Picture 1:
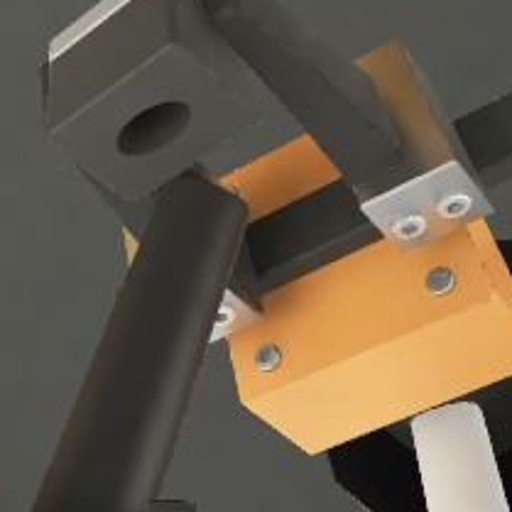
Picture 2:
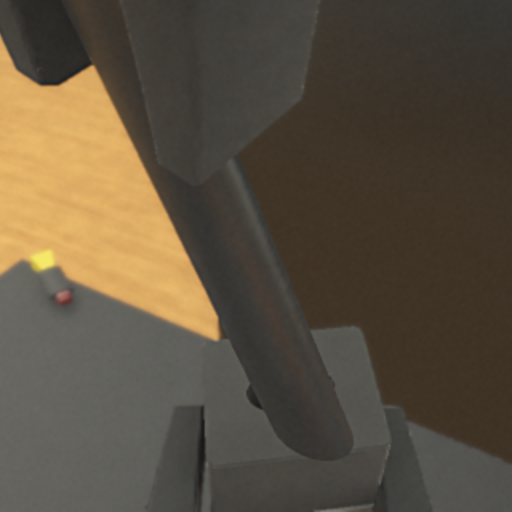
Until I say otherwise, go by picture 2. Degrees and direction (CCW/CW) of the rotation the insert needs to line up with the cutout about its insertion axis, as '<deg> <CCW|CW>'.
46.8 CCW
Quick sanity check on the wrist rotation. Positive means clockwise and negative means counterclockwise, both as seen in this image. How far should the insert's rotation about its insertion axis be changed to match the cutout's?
-46.8°
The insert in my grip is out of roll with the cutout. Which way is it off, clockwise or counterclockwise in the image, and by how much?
Clockwise, by 46.8°.
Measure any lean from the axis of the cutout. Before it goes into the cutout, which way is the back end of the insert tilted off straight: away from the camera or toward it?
The back end is tilted 6.7° away from the camera.
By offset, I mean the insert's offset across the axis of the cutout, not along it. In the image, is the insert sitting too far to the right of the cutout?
Yes
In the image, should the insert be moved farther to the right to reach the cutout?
No
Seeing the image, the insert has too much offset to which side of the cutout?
The right
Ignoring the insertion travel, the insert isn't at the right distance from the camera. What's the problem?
It's too close to the camera.
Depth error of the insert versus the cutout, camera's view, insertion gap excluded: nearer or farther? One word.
nearer
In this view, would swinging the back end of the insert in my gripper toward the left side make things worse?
Yes
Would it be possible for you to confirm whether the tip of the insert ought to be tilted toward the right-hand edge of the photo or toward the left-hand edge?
It ought to be tilted toward the left-hand edge.
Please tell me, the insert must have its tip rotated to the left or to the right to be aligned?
To the left.
